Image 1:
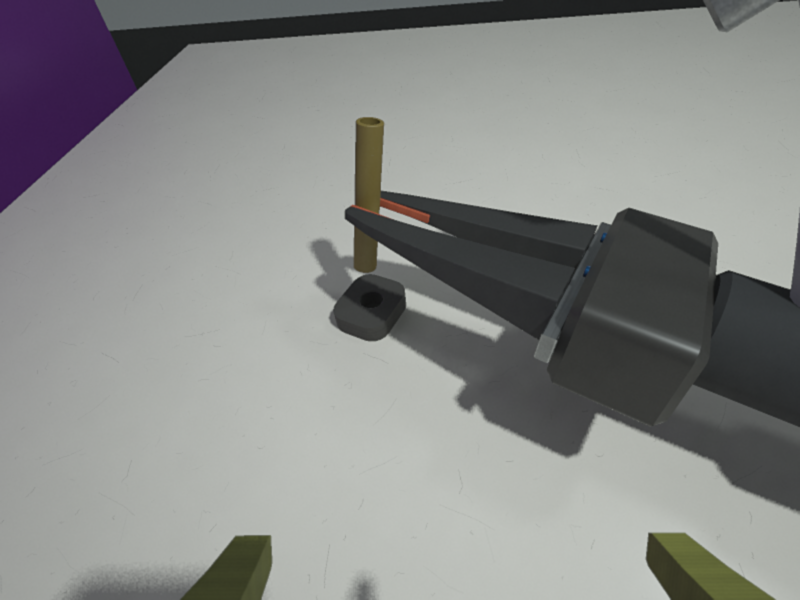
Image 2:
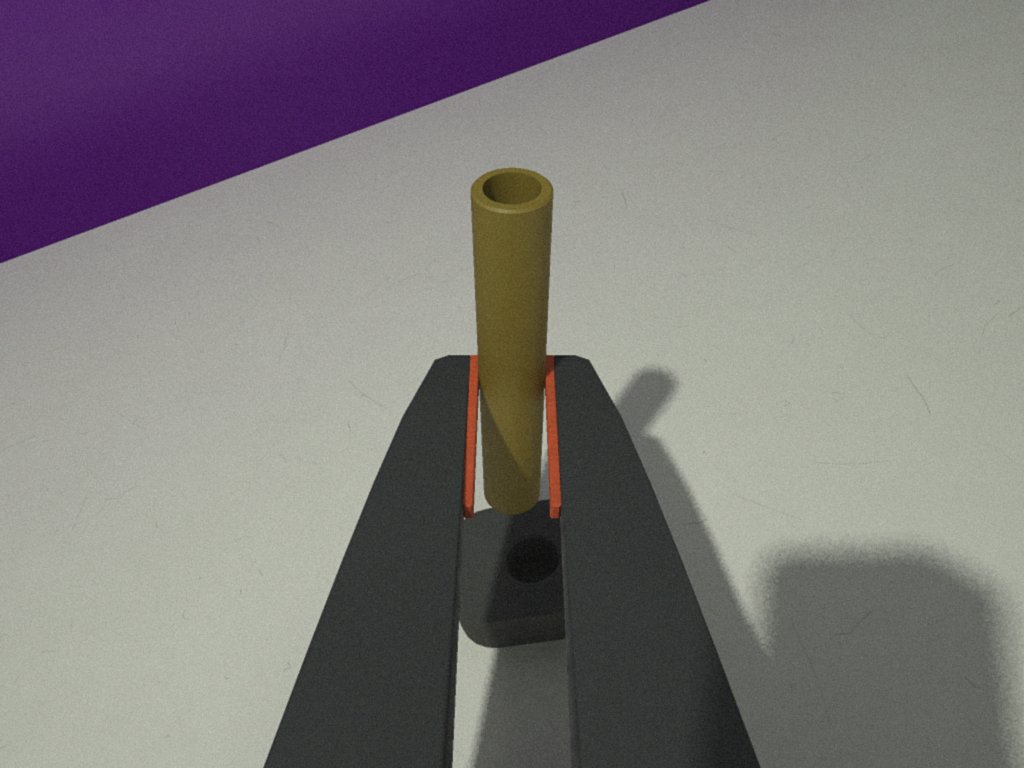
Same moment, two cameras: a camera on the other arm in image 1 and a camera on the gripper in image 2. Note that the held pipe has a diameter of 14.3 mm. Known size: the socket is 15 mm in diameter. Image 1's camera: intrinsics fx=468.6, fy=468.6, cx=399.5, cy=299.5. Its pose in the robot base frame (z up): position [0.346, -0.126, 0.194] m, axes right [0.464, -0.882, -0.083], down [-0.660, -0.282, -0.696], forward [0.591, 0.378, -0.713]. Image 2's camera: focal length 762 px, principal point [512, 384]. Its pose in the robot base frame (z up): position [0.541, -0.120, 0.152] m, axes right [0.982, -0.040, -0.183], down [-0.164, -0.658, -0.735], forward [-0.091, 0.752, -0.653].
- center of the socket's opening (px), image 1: [371, 299]
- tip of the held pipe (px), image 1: [365, 266]
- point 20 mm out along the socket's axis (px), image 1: [367, 276]
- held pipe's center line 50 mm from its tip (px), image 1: [367, 190]
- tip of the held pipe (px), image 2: [512, 490]
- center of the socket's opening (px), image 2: [531, 558]
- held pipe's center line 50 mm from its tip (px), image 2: [512, 346]
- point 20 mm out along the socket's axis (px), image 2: [519, 513]
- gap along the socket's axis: 29 mm
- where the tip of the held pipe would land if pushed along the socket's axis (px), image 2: [531, 558]
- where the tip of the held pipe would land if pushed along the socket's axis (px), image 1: [371, 299]

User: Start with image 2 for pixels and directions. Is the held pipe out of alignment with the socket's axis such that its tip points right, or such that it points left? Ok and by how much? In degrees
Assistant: left, 9 degrees

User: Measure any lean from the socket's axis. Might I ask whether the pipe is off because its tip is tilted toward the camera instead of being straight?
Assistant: No

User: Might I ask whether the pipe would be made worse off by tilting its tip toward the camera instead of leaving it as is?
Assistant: No
